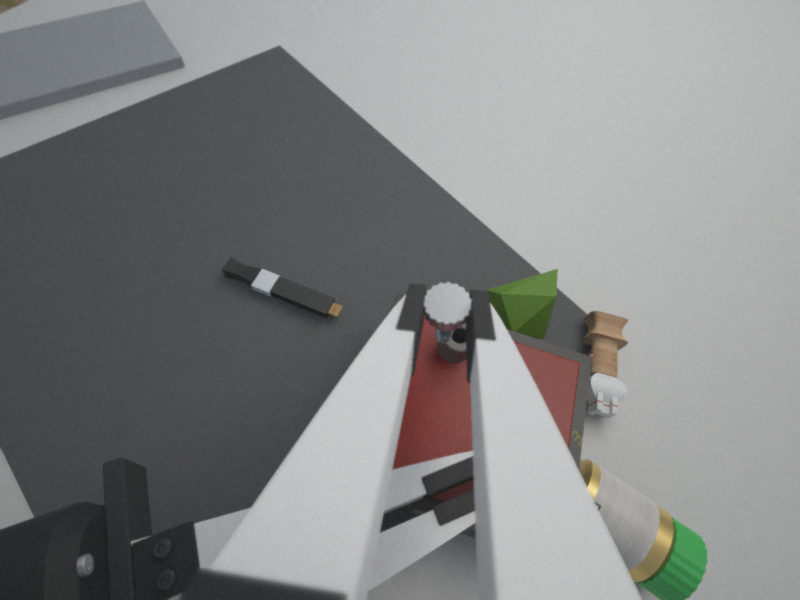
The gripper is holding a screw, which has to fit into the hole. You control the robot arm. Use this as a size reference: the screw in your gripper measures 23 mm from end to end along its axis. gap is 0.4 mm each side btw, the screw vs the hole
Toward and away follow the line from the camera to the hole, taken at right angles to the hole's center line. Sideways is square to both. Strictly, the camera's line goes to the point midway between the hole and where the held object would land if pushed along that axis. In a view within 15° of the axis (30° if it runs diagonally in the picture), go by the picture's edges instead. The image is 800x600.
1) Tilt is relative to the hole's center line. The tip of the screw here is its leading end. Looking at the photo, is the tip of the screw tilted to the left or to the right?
To the right.

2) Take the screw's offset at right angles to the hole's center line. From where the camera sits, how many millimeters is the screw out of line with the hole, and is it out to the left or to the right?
5.5 mm, to the left

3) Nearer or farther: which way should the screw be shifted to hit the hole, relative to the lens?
Farther

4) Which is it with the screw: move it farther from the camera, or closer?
Move it farther from the camera, 10.8 mm.
